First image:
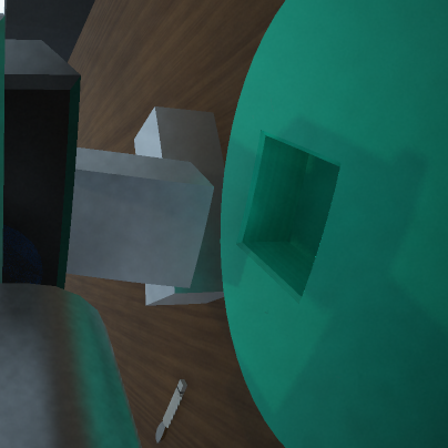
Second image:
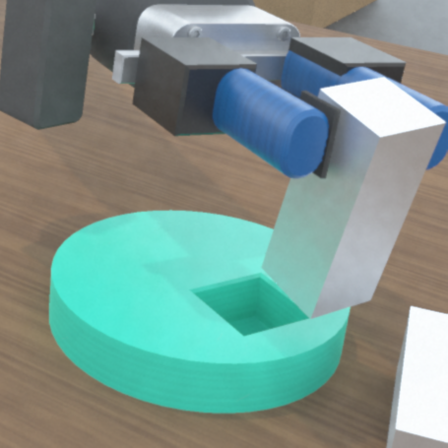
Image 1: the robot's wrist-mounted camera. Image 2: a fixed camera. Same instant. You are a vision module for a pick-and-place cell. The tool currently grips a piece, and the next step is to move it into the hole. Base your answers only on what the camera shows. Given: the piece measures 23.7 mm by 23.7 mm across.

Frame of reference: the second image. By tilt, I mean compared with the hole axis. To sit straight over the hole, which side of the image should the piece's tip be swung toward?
Right
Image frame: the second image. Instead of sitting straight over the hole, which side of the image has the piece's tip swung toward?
Left
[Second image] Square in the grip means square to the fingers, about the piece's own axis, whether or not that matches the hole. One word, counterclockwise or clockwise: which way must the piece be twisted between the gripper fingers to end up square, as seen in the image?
clockwise
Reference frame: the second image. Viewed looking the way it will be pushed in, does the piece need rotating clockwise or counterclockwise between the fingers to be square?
clockwise
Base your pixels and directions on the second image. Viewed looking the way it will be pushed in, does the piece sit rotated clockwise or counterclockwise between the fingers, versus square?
counterclockwise
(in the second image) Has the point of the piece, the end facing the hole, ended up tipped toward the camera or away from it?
Away from it
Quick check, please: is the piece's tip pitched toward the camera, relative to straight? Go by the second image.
No
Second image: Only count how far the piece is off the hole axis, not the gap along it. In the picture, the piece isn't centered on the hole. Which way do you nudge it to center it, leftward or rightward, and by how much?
Leftward, 18 mm
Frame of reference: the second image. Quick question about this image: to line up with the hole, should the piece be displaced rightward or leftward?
It should be displaced leftward.
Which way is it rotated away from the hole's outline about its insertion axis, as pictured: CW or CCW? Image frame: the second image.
CCW
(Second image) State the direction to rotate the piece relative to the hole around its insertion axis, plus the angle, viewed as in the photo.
clockwise, 2°
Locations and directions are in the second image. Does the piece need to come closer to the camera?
No.
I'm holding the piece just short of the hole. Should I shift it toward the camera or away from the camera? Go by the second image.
I should shift it away from the camera.
